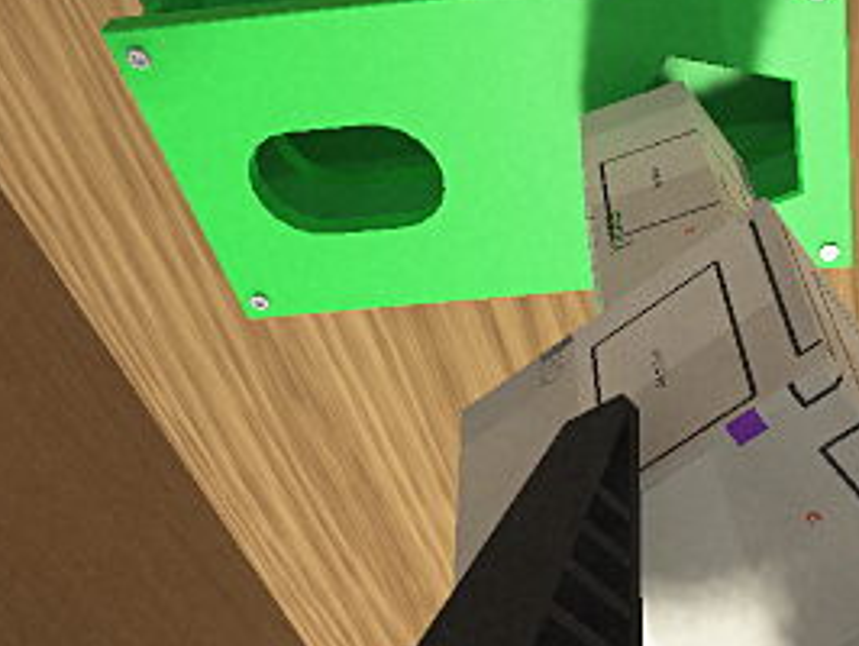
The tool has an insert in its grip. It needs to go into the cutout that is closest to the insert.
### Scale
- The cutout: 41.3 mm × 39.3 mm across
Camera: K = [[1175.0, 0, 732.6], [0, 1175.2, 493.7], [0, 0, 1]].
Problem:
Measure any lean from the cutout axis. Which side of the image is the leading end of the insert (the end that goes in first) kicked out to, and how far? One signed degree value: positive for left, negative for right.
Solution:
7.4°
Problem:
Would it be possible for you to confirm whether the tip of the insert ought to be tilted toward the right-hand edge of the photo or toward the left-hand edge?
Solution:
It ought to be tilted toward the right-hand edge.
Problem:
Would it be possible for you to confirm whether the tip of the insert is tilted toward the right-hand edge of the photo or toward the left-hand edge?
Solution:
It is tilted toward the left-hand edge.
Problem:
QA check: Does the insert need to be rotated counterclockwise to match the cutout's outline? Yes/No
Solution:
No
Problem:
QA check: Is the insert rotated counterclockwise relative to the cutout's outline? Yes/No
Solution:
Yes
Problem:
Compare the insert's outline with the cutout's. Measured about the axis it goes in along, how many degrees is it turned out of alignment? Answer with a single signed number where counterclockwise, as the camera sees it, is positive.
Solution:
+28.2 degrees
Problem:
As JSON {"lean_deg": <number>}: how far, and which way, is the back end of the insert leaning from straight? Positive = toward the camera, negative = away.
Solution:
{"lean_deg": 8.6}
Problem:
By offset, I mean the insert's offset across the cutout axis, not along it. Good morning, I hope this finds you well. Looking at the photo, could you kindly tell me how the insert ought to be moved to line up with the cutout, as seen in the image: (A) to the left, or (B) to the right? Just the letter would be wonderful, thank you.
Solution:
B
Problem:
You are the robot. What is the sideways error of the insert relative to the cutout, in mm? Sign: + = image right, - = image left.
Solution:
-12.2 mm
